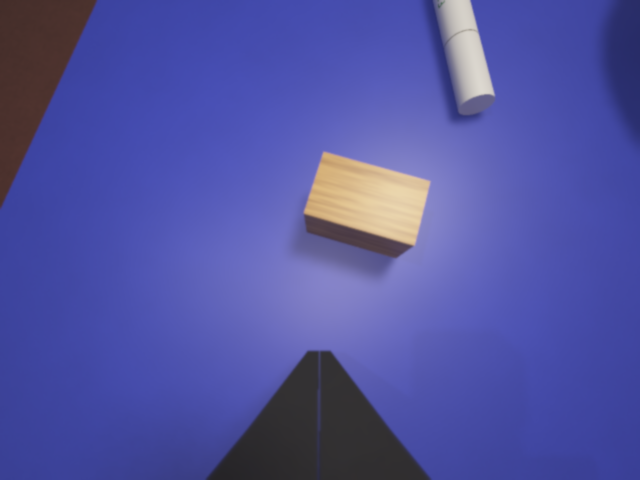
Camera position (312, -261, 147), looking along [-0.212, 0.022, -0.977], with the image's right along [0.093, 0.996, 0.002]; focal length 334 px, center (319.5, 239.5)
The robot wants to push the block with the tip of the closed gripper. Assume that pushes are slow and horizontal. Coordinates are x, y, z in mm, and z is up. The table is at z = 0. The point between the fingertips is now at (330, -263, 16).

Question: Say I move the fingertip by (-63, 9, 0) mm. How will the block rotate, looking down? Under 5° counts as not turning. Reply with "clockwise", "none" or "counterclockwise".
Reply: clockwise
